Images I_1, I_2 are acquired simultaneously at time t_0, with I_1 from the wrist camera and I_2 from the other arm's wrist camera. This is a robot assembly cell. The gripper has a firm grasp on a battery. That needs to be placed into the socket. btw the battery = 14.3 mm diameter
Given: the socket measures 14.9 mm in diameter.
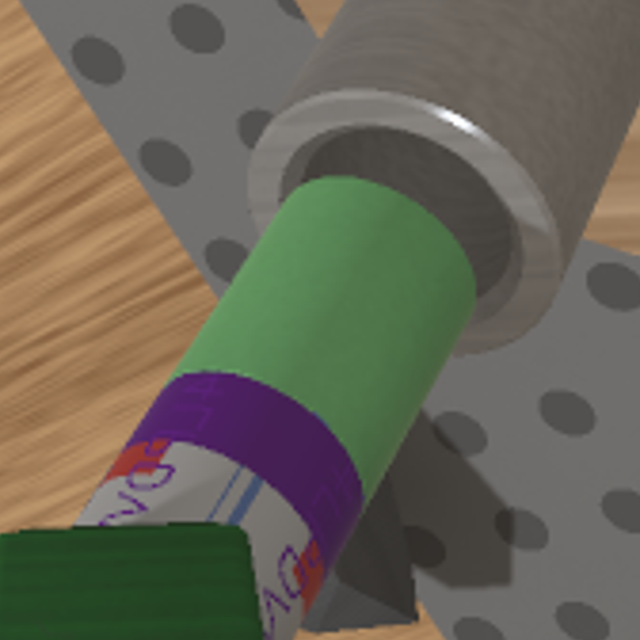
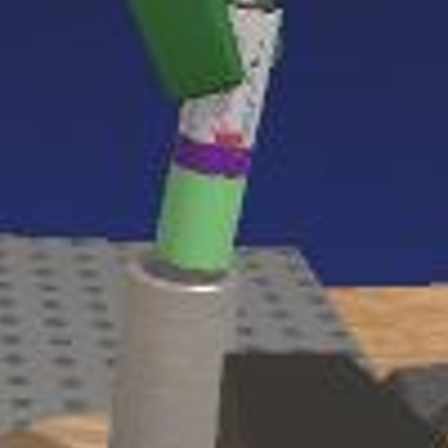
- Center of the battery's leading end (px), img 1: (378, 257)
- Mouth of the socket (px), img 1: (399, 229)
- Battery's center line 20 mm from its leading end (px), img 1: (246, 476)
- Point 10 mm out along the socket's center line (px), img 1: (347, 328)
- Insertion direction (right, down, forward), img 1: [0.40, -0.48, 0.78]
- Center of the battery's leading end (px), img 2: (190, 258)
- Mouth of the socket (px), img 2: (183, 268)
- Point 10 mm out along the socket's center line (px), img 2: (188, 218)
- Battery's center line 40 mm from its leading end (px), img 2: (232, 55)
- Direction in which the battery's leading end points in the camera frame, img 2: [-0.16, 0.96, 0.25]
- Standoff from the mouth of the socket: 1.7 mm
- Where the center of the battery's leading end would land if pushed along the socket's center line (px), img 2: (190, 267)
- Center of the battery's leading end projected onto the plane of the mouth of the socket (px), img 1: (387, 240)

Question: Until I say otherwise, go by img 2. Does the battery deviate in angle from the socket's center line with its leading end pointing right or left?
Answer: Left

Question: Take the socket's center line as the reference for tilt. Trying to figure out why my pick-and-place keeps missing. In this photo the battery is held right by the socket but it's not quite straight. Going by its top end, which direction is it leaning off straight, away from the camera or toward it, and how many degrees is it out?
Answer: Away from the camera, 2°

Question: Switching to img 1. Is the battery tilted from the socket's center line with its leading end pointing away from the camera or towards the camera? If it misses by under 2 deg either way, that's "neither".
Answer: Towards

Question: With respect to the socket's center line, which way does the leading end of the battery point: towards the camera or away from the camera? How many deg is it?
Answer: Towards, 5 deg
